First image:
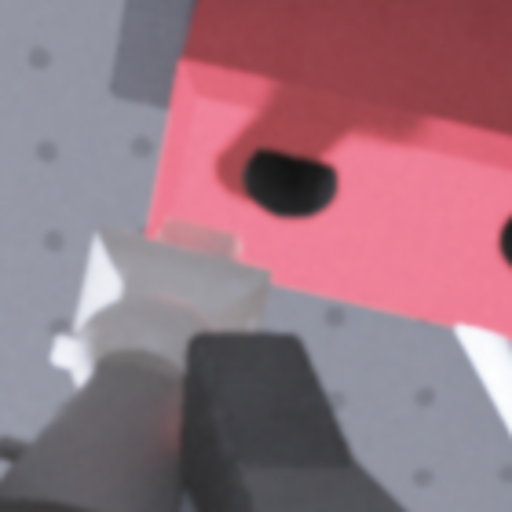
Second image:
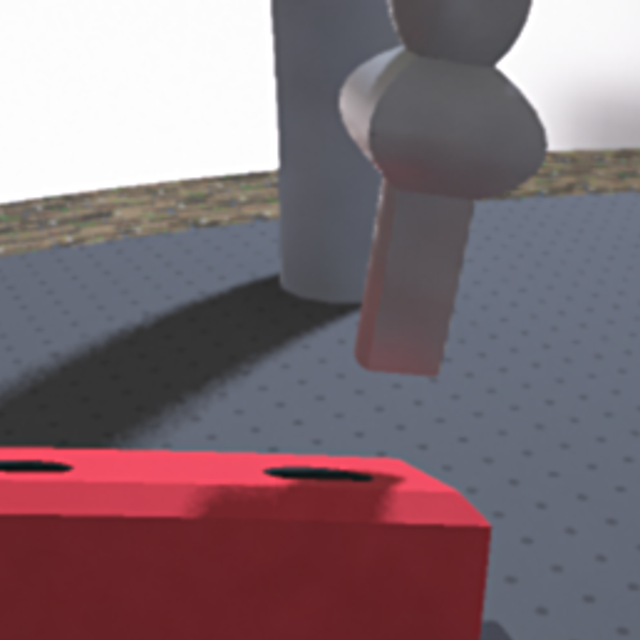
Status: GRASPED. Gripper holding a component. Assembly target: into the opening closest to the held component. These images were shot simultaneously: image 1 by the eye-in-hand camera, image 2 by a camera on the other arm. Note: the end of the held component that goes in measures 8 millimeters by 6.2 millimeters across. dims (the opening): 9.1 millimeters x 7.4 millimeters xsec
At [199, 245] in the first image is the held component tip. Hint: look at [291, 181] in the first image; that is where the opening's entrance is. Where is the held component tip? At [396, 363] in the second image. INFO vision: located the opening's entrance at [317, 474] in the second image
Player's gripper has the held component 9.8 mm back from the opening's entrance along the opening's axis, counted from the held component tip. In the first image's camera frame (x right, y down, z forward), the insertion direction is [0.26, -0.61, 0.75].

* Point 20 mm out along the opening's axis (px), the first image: [267, 309]
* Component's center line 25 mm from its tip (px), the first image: [166, 325]
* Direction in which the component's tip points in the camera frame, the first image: [0.25, -0.28, 0.93]
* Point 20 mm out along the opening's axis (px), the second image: [328, 242]
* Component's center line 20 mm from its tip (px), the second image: [436, 146]
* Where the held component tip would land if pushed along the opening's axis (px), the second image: [390, 472]
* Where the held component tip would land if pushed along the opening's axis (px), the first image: [213, 186]

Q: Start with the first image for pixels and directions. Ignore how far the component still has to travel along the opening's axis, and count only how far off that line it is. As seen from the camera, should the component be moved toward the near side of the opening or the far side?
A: near

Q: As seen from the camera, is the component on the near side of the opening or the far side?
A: far

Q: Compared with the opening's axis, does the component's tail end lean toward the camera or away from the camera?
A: Toward

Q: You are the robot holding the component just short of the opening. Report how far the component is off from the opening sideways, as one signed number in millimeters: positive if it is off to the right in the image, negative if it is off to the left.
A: -7.3 mm

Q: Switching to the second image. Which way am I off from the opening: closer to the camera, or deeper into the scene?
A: Deeper into the scene.

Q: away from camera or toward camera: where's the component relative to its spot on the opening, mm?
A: away from camera, 4.4 mm
